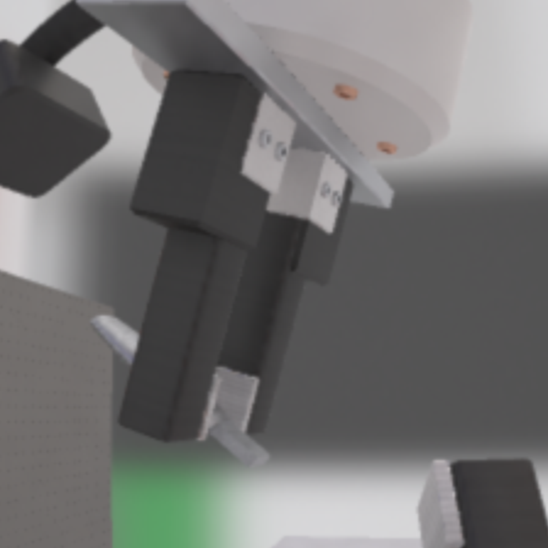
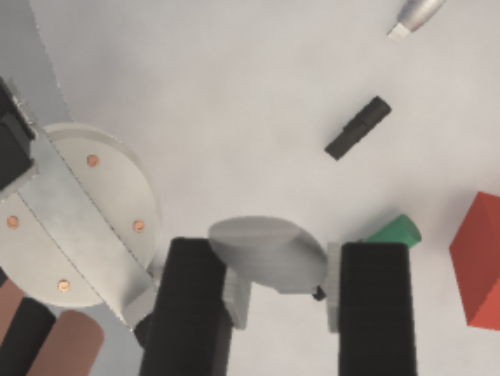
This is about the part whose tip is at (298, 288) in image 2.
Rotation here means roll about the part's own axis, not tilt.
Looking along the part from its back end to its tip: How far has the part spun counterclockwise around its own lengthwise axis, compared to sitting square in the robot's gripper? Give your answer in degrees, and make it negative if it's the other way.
2
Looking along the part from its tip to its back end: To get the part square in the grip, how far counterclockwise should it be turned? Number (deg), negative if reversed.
2
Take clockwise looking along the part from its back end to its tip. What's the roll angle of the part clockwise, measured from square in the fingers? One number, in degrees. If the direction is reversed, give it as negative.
-2
